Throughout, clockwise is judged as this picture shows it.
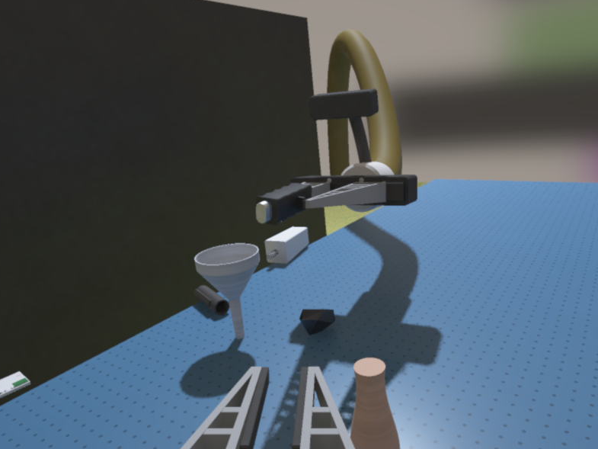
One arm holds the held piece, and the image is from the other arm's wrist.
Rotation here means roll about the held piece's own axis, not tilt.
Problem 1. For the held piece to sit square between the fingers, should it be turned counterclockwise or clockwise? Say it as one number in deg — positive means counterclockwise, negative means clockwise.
7
